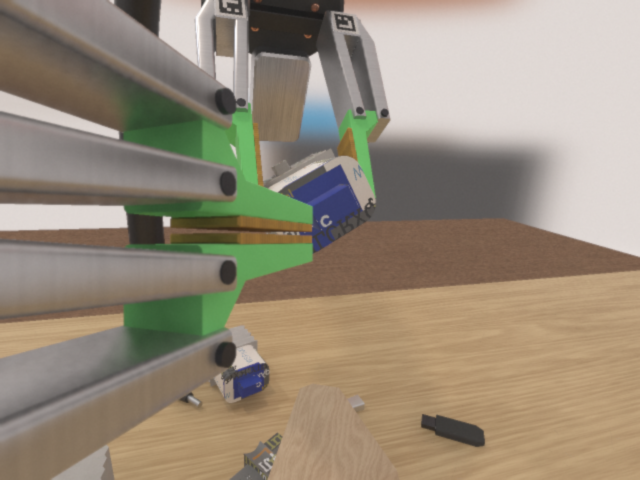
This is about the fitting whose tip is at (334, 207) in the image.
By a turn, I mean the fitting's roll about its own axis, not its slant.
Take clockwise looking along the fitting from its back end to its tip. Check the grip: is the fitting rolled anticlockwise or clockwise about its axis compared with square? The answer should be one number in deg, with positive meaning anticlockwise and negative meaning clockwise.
-29
